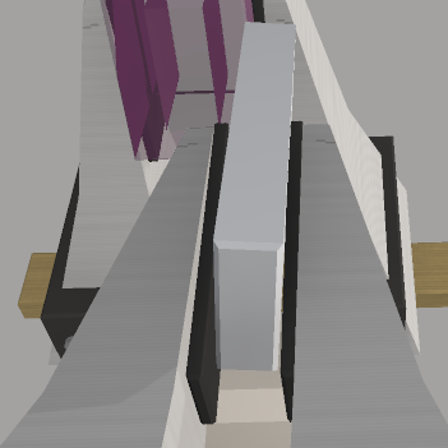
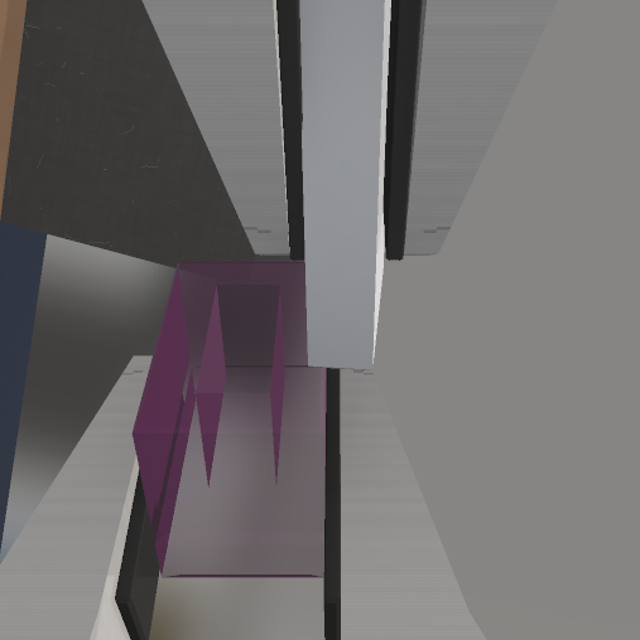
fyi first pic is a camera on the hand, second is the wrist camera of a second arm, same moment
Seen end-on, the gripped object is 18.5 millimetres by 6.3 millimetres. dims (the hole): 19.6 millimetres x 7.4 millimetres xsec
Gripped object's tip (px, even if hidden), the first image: (269, 82)
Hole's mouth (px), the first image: (183, 72)
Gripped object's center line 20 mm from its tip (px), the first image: (259, 182)
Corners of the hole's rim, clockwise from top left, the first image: (143, 8), (202, 7), (219, 130), (166, 131)
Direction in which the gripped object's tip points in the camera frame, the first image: [-0.02, -0.62, 0.78]
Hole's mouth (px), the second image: (241, 334)
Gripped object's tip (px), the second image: (348, 317)
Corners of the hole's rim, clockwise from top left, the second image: (216, 284), (280, 284), (270, 393), (195, 393)
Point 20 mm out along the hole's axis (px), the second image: (226, 161)
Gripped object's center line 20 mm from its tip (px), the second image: (350, 138)
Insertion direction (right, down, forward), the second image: [0.00, 0.77, 0.64]
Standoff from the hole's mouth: 2.4 mm
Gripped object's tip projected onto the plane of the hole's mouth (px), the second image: (348, 335)
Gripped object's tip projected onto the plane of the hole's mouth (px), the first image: (270, 71)

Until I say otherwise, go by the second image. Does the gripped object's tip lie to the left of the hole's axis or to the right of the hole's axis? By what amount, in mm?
11.5 mm right

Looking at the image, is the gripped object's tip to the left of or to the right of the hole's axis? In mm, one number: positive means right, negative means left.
11.5

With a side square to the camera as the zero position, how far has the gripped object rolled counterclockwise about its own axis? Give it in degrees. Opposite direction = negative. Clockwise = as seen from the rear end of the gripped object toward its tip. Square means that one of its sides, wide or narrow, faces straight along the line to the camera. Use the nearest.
-5

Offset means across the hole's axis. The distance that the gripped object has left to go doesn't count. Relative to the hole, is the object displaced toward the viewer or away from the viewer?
Toward the viewer

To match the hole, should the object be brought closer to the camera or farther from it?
Farther

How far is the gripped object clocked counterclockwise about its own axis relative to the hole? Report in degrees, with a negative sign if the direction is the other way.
-6

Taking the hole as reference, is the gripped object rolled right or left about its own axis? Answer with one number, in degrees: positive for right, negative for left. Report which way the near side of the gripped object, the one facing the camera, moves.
-6

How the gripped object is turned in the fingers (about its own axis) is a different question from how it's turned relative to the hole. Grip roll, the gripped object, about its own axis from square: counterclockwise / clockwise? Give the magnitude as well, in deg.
6° clockwise
